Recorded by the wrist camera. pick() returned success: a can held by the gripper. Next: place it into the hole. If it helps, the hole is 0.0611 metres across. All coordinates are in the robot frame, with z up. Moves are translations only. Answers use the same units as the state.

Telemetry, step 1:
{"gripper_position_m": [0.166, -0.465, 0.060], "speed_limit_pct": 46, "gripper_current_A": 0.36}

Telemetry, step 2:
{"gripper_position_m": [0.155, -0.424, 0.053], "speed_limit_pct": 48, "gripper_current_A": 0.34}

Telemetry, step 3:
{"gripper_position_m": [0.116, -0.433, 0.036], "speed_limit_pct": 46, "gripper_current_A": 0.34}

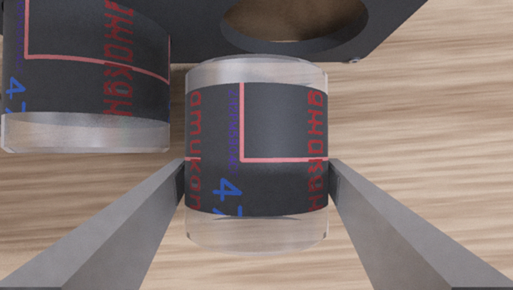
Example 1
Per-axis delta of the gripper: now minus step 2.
[-0.039, -0.009, -0.017]
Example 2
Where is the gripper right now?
[0.116, -0.433, 0.036]
